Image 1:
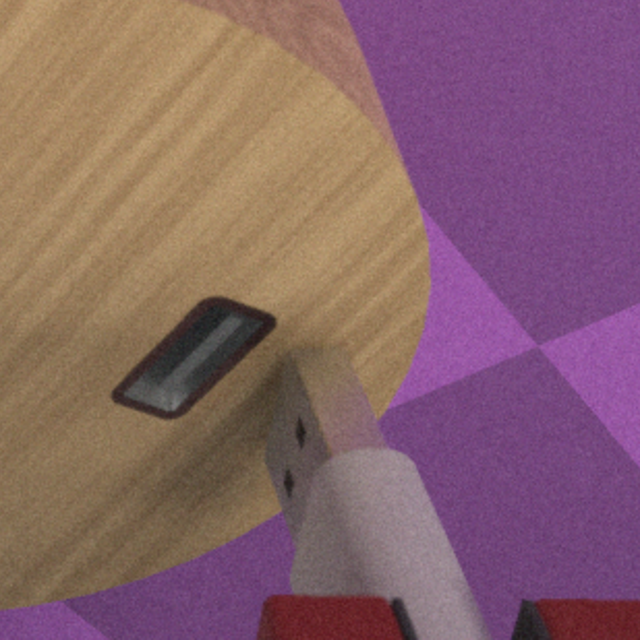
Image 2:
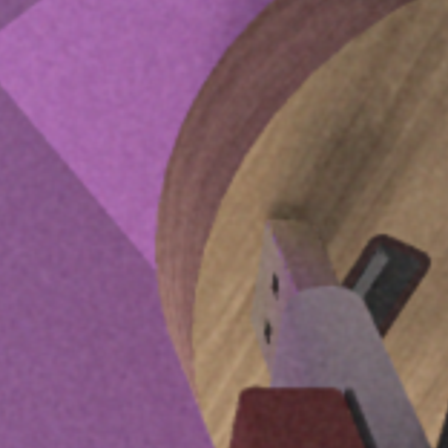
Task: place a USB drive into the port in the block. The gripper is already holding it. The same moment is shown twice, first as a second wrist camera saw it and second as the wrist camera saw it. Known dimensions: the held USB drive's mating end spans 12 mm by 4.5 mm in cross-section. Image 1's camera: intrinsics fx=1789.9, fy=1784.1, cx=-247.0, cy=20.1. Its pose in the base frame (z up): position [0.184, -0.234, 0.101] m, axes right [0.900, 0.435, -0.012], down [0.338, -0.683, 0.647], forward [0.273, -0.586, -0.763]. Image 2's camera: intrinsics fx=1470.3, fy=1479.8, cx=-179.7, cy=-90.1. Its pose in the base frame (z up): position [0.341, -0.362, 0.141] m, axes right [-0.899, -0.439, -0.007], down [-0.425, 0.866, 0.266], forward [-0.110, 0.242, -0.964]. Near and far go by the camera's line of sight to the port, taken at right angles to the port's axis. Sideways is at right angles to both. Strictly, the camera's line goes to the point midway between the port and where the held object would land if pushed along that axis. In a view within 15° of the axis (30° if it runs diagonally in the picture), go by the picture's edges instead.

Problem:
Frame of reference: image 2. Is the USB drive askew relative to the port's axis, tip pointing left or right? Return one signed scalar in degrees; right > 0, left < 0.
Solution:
6
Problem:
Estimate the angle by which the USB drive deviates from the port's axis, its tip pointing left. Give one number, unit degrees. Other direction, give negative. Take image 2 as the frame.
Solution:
-6
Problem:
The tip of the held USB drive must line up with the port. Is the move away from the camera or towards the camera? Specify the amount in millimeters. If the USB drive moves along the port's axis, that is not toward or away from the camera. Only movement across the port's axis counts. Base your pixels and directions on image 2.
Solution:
away, 8 mm
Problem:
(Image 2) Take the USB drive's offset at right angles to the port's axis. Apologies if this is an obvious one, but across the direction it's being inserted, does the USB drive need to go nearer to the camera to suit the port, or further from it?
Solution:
further
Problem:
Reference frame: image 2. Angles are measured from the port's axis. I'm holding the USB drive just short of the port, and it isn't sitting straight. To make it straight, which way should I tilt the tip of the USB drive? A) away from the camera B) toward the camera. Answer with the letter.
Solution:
A
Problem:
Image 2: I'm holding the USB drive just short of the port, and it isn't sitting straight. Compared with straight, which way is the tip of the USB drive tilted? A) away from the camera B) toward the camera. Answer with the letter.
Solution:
B
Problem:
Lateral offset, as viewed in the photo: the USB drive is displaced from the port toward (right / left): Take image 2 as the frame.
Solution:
Left
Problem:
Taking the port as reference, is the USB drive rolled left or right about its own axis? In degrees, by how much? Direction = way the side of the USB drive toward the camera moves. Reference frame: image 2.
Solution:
left, 25°
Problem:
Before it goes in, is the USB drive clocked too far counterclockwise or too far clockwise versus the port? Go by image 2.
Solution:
counterclockwise
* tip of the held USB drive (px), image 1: [303, 404]
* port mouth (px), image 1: [191, 359]
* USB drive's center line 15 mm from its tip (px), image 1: [362, 554]
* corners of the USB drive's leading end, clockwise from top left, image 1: [287, 346], [346, 346], [318, 459], [262, 459]
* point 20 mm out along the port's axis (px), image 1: [243, 590]
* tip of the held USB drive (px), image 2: [280, 270]
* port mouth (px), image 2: [367, 303]
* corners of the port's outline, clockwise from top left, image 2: [380, 242], [421, 262], [355, 362], [314, 343]
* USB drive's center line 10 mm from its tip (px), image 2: [308, 340]
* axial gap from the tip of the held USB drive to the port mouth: 1 mm
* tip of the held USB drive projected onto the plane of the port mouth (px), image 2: [277, 265]
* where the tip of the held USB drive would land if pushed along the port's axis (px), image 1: [300, 393]
